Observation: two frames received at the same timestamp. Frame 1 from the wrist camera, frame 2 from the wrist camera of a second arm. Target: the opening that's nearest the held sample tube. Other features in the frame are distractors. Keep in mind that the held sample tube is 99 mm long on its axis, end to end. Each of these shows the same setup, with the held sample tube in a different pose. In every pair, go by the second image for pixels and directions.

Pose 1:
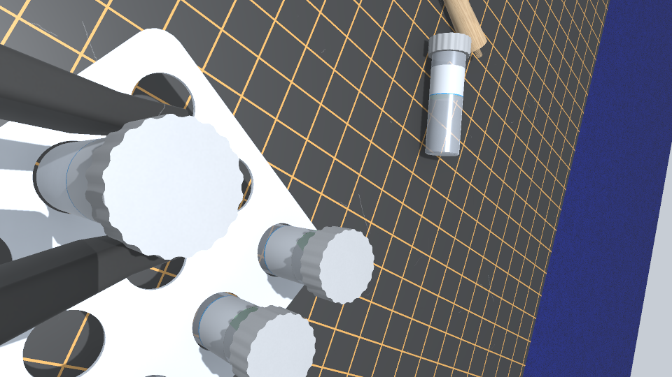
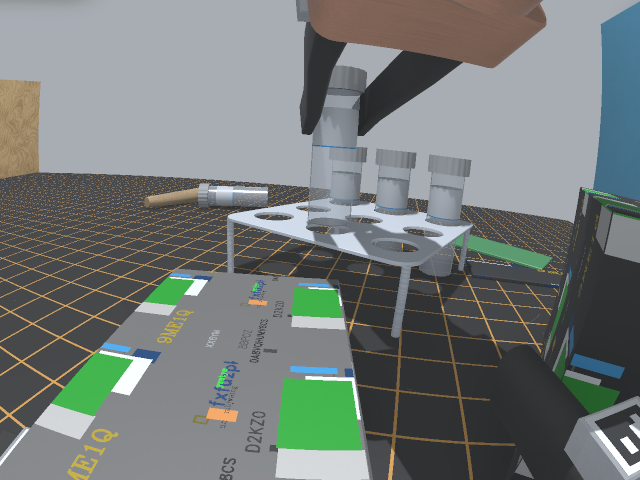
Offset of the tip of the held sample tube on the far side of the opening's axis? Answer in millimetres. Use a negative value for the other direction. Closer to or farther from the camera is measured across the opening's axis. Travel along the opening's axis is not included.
-1
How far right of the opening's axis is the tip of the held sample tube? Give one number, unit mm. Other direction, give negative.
0
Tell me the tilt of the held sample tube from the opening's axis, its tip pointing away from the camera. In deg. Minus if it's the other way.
0.0
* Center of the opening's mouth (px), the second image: x=328, y=228
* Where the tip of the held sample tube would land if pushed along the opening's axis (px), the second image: x=328, y=228
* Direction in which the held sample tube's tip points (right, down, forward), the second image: [-0.07, 0.96, 0.27]

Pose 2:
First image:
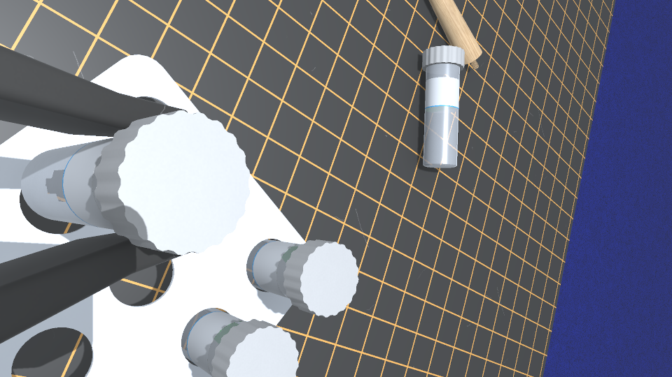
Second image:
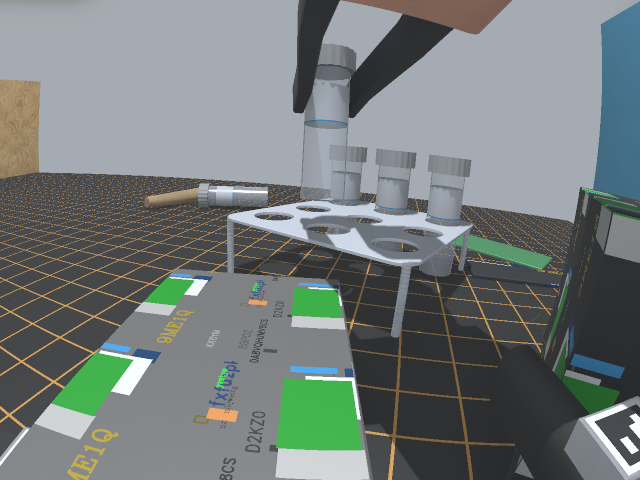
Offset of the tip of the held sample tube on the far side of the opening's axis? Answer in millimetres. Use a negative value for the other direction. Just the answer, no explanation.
-4
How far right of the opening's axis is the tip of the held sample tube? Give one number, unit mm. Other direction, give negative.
-5
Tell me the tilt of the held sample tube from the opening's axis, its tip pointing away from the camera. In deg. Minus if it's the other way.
-7.2
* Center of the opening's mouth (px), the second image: x=328, y=228
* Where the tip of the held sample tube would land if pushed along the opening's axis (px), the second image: x=320, y=229
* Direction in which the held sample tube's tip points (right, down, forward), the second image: [-0.05, 0.99, 0.14]

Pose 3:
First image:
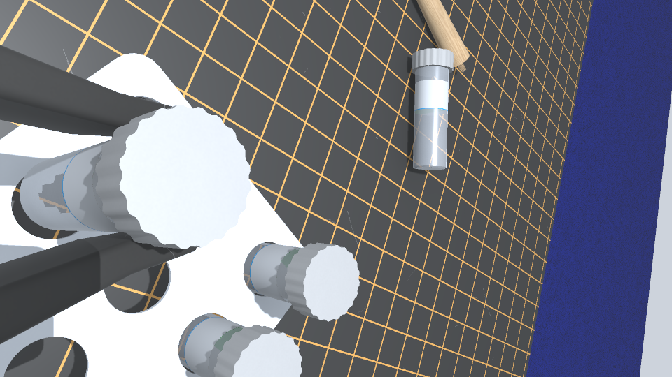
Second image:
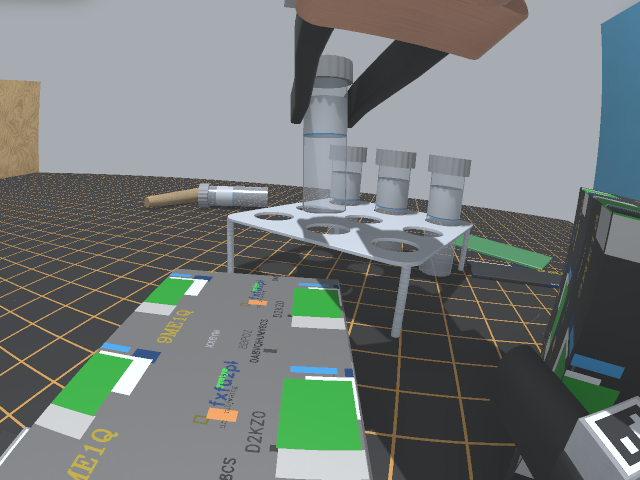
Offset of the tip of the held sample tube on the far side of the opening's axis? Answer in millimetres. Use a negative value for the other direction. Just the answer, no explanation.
-1
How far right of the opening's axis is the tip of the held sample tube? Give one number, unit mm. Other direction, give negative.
-3
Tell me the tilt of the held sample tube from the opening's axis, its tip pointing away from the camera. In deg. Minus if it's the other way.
-4.1
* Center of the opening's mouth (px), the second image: x=328, y=228
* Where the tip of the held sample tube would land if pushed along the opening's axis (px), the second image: x=323, y=228
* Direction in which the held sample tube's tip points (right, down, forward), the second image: [-0.01, 0.98, 0.20]

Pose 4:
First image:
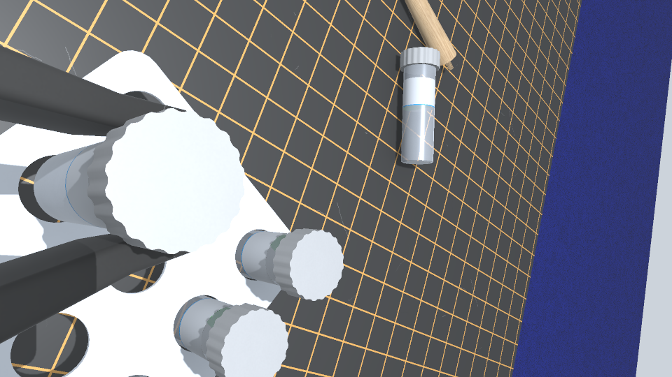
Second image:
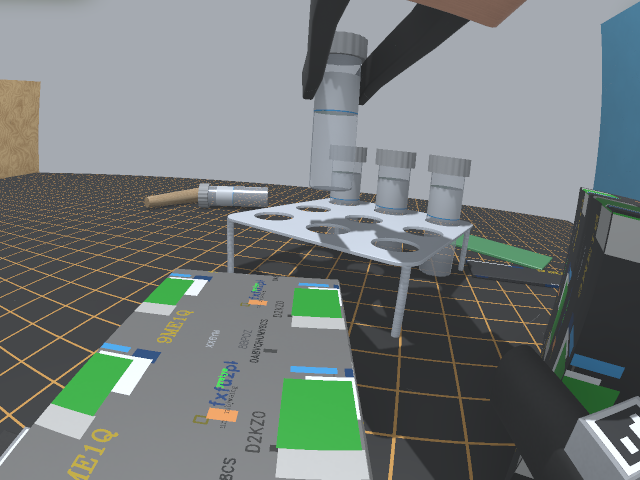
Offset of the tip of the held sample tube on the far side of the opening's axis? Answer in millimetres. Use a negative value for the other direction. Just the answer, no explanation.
0
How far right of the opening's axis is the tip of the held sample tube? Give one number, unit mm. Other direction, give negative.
0
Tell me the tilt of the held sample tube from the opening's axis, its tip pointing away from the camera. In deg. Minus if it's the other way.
-0.4
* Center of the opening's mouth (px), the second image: x=328, y=228
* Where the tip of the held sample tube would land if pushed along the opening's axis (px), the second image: x=327, y=228
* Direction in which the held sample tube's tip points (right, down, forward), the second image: [-0.06, 0.96, 0.26]

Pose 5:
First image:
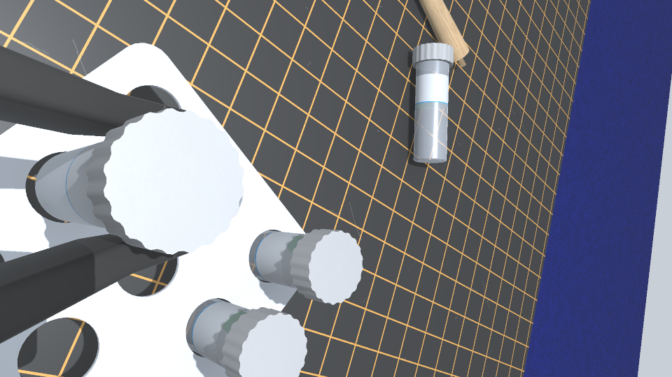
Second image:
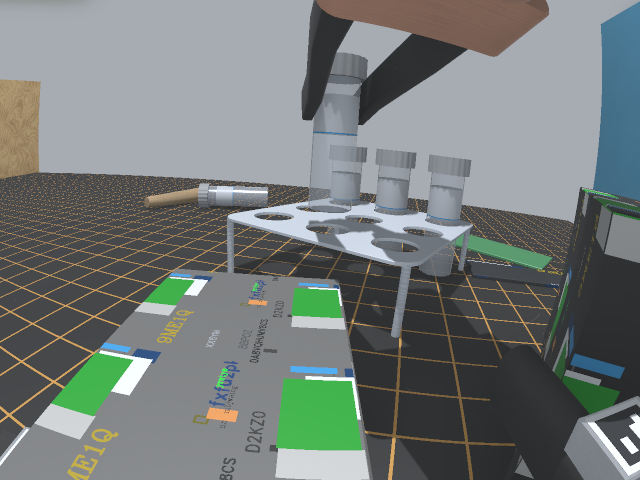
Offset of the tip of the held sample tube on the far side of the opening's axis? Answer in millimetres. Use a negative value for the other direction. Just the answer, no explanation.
0
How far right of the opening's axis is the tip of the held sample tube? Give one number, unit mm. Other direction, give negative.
0
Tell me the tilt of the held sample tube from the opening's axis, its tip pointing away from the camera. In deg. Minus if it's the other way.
0.0
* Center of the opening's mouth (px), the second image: x=328, y=228
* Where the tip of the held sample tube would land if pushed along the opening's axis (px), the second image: x=328, y=228
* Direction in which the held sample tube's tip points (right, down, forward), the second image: [-0.07, 0.96, 0.27]
